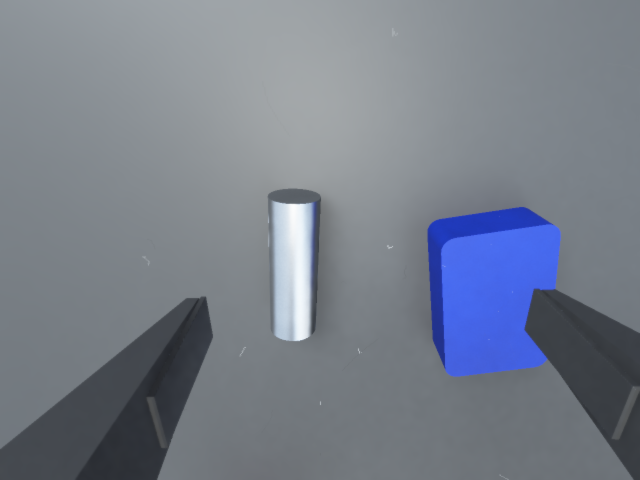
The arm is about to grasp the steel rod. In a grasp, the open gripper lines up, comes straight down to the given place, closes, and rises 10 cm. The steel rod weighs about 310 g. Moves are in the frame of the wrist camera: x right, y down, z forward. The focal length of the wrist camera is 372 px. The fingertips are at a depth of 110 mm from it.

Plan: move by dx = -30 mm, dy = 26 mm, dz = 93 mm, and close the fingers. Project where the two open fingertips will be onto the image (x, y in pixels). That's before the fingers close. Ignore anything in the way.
(205, 329) and (377, 325)

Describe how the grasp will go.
It slips out of the fingers as they lift.

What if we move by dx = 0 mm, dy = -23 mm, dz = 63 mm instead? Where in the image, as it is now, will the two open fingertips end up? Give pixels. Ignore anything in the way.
(249, 238) and (452, 233)

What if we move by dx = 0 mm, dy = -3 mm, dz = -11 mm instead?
(197, 314) and (552, 306)
